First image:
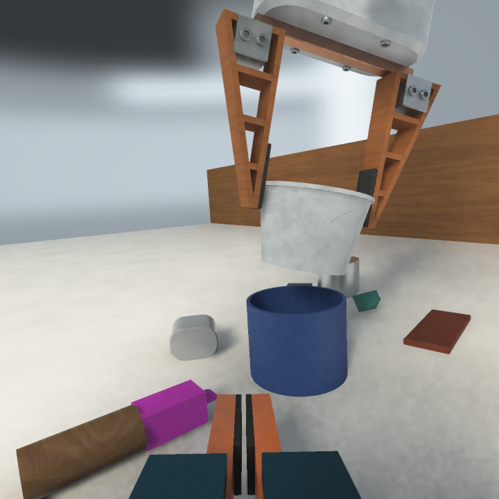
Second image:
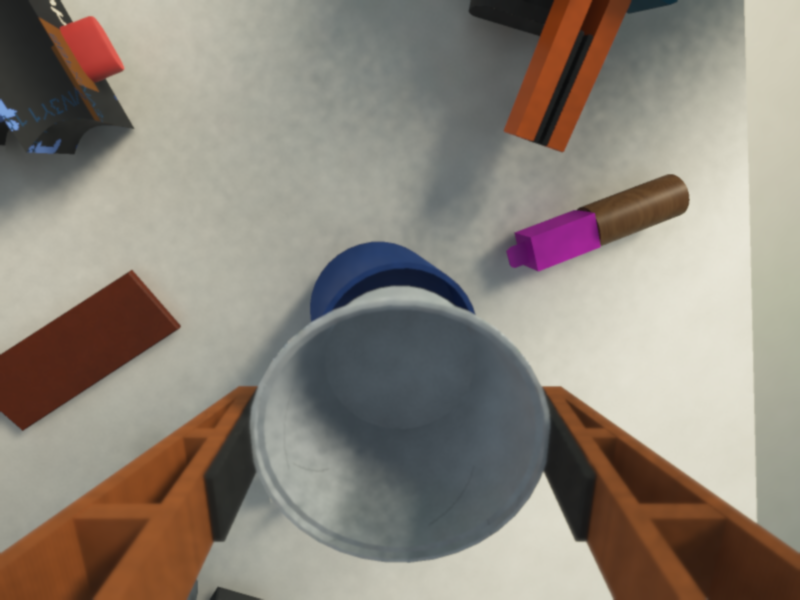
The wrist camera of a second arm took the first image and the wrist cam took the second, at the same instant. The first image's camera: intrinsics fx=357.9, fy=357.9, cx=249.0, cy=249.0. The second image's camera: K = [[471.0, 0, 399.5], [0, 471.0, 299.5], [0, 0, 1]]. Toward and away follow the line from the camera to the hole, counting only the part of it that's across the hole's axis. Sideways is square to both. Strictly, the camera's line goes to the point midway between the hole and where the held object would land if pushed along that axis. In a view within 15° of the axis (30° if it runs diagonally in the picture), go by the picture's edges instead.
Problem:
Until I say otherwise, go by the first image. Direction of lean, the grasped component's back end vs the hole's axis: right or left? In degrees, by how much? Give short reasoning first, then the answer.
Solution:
Leading end at (302, 266)
30 mm back along its center line: (311, 212)
If it were straight, that would be at (300, 212)
The difference has a component of 11.0 px right
At about 1.88 px/mm, that's 11.0 / 1.88 = 5.9 mm
Its back end leans asin(5.9 / 30) = 11° that way, so its leading end points left
Final answer: Right, 11°
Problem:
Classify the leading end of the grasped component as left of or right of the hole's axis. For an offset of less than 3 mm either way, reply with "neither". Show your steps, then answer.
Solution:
Leading end at (302, 266), hole at (295, 298)
Gap along the axis ≈ 17.7 mm
Pushed straight in, it lands at (303, 297)
Its miss has a component of 8.1 px right
Scale that way ≈ 1.81 px/mm
Offset = 8.1 / 1.81 = 4.5 mm
Final answer: Right
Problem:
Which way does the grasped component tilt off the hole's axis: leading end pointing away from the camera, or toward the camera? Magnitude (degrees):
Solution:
Toward, 6°
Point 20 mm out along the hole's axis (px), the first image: (294, 262)
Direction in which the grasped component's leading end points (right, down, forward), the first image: [-0.15, 0.99, 0.07]
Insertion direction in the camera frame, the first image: [0.06, 0.99, 0.15]
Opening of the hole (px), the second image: (400, 344)
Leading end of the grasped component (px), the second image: (399, 361)
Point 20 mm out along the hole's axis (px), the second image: (415, 368)
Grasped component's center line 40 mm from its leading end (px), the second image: (399, 440)
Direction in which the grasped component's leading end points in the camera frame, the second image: [0.00, -0.29, 0.96]
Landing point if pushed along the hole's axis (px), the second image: (387, 340)
